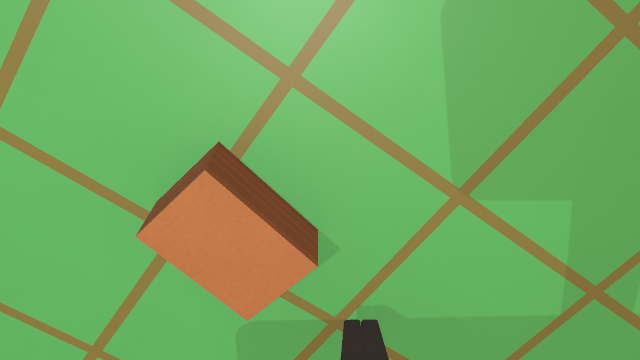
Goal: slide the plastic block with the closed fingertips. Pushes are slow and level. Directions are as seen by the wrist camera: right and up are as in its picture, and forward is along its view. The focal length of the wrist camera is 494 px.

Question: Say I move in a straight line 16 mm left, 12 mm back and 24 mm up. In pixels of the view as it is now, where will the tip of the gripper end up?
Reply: (293, 256)

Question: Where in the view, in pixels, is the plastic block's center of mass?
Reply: (233, 232)

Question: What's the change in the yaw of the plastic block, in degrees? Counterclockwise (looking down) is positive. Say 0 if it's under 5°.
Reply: 22
